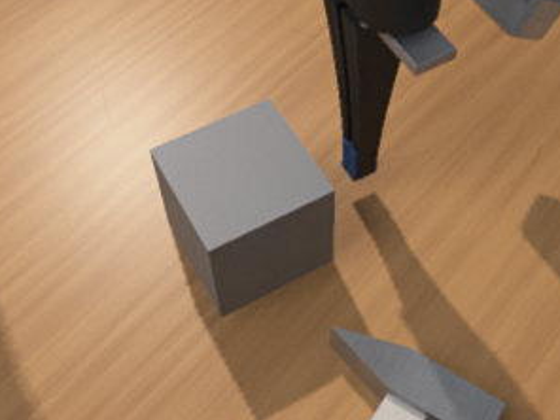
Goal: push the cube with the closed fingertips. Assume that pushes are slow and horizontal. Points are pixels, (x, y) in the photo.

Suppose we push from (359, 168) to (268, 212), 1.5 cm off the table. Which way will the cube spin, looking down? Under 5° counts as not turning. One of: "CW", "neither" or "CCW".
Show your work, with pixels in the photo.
In the photo, it goes mostly left.
The center of mass is at (245, 207). Projected to the push's height, it's at (247, 224).
The push's line passes through the center of mass.
Pushing left, through the center of mass, slides it with almost no turn.
Answer: neither
